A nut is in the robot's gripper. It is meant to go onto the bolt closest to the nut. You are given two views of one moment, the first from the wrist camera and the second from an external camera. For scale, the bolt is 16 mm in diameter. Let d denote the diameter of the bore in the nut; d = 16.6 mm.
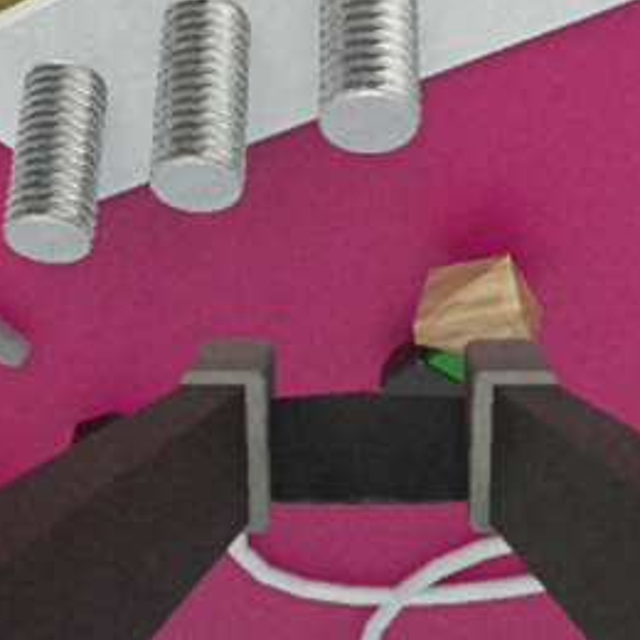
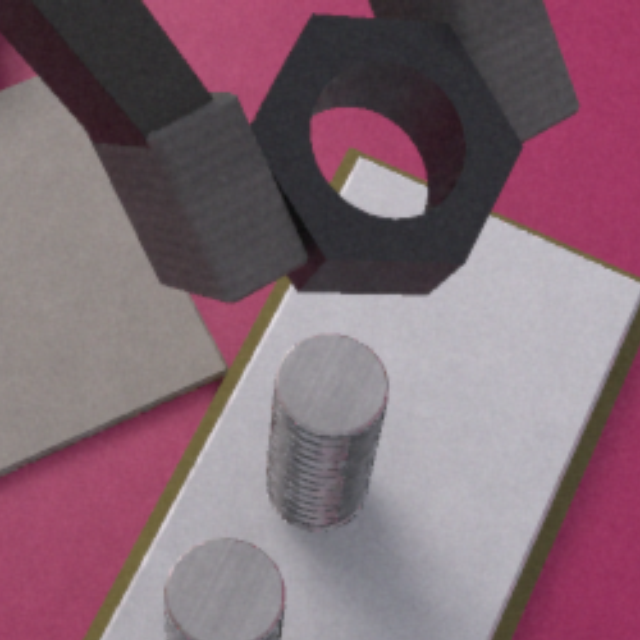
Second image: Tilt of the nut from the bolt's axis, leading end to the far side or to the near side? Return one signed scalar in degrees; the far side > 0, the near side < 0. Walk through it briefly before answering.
Leading end at (355, 180)
10 mm back along its center line: (380, 150)
If it were straight, that would be at (363, 127)
The difference has a component of 17.6 px to the near side
At about 8.07 px/mm, that's 17.6 / 8.07 = 2.2 mm
Its tail end leans asin(2.2 / 10) = 13° that way, so its leading end points to the far side
Answer: 13
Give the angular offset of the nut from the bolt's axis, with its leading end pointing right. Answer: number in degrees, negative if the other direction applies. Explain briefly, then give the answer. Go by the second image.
Leading end at (355, 180)
10 mm back along its center line: (380, 150)
If it were straight, that would be at (363, 127)
The difference has a component of 19.6 px right
At about 9.58 px/mm, that's 19.6 / 9.58 = 2.0 mm
Its tail end leans asin(2.0 / 10) = 12° that way, so its leading end points left
Answer: -12
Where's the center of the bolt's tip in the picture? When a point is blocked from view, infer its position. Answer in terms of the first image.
(369, 125)
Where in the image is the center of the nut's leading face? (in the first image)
(369, 403)
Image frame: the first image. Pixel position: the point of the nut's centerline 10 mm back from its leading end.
(369, 475)
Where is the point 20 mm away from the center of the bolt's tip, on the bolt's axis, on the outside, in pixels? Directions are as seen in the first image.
(369, 237)
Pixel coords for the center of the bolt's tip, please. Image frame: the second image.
(332, 382)
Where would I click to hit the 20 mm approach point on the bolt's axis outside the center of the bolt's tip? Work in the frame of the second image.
(344, 310)
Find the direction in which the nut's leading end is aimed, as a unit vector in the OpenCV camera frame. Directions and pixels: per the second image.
[-0.33, 0.08, 0.94]
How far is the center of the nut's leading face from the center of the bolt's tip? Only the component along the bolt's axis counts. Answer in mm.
47.1 mm
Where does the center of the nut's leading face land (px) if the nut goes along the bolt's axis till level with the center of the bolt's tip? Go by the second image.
(326, 375)
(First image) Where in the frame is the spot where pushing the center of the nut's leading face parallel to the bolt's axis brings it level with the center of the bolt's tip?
(368, 119)
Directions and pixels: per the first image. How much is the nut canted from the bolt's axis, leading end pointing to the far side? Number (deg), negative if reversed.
-17
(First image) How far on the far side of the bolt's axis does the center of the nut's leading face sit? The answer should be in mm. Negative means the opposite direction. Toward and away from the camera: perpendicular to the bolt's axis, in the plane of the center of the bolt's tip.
-1.4
